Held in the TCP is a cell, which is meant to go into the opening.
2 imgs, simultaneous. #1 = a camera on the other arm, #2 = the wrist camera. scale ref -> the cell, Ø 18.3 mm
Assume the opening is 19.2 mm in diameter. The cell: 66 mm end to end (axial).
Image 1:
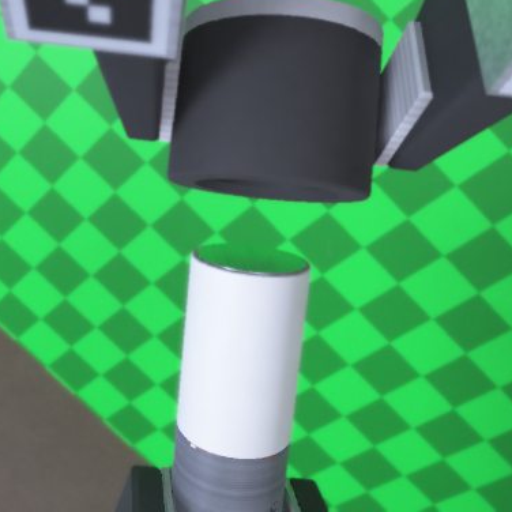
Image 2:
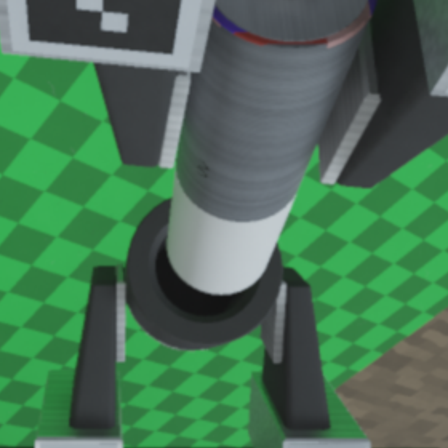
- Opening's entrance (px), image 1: [265, 190]
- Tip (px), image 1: [250, 256]
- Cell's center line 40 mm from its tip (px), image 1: [226, 493]
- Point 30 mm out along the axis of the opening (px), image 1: [246, 391]
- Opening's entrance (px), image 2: [204, 266]
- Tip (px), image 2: [217, 247]
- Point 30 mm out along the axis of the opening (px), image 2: [231, 236]
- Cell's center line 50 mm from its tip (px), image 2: [262, 71]
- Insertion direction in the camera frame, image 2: [-0.01, 0.23, 0.97]
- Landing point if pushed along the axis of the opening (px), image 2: [209, 256]
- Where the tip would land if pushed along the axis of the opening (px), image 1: [257, 190]
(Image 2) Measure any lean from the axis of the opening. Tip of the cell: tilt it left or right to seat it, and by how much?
Left by 2°
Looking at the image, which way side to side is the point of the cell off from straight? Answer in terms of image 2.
Right
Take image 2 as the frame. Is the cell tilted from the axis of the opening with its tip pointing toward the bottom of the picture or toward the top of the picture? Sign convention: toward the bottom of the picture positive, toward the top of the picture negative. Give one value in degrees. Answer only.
15
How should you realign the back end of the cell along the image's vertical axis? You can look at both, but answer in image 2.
Tilt it down
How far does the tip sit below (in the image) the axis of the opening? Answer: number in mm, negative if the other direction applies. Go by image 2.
-2
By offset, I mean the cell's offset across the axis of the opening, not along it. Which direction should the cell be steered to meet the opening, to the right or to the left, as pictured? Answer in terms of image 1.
It should be steered to the right.
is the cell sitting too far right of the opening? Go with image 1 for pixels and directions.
no
